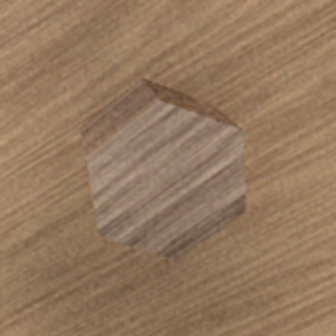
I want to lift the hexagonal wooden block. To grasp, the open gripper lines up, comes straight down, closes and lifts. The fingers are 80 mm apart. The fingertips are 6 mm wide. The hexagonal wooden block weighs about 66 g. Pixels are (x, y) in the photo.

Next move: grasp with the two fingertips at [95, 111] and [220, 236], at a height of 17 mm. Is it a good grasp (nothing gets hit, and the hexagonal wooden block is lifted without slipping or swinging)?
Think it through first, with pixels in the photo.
Way in: clear.
The fingers overlap it by 21 mm from their tips.
Width at the pads: 58 mm
Once gripped, the pads press on it head-on.
Weight: about 66 g
Center of mass: [158, 167], 2 mm horizontally from the middle of where it's gripped
The pads can hold that.
Answer: Yes
